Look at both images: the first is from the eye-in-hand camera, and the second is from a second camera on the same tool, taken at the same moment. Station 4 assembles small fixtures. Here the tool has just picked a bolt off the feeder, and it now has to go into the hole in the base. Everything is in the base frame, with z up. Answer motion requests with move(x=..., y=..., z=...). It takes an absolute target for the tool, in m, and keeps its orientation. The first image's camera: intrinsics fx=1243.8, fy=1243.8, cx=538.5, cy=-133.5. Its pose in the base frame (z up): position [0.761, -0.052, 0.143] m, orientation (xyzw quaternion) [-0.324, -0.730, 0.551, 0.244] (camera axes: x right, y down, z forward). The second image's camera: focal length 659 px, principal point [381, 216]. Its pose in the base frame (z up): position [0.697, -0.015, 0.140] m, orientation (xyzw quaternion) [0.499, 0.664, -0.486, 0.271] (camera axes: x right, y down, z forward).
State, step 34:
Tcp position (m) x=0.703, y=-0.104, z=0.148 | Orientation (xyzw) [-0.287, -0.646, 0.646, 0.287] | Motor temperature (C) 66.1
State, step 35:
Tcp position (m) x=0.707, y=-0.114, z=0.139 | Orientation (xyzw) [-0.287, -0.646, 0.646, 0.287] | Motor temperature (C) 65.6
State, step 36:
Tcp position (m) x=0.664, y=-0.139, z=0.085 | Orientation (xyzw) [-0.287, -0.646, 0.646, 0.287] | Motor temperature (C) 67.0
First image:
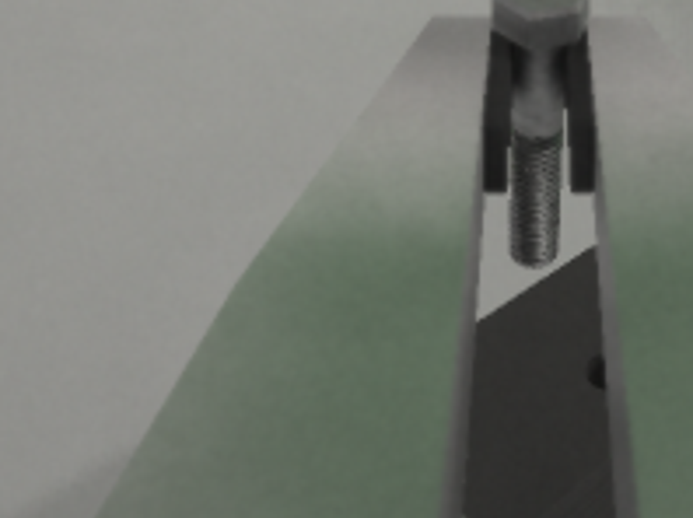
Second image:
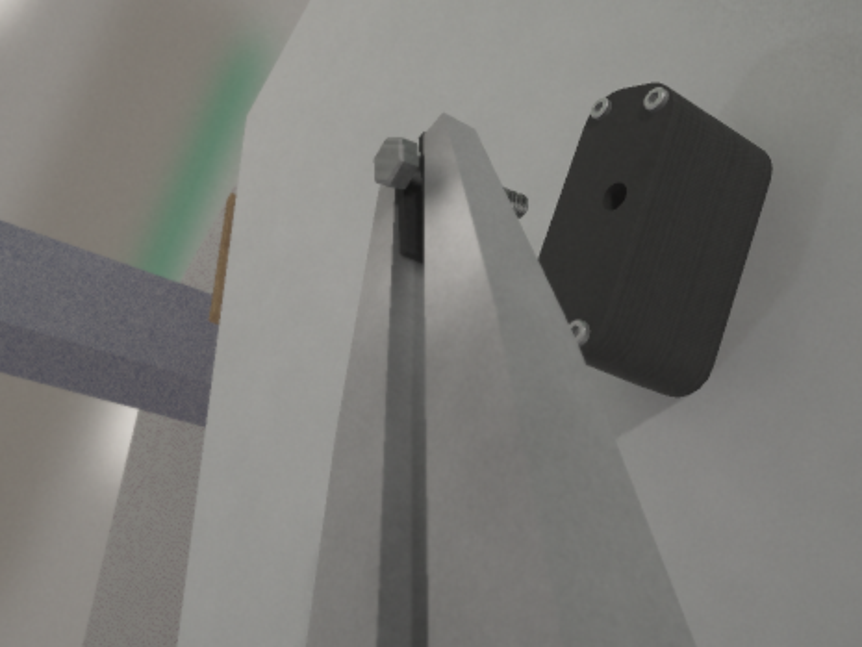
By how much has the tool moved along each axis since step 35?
x=-0.043, y=-0.025, z=-0.054
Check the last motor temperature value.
67.0 C
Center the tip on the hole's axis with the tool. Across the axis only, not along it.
move(x=0.652, y=-0.136, z=0.085)
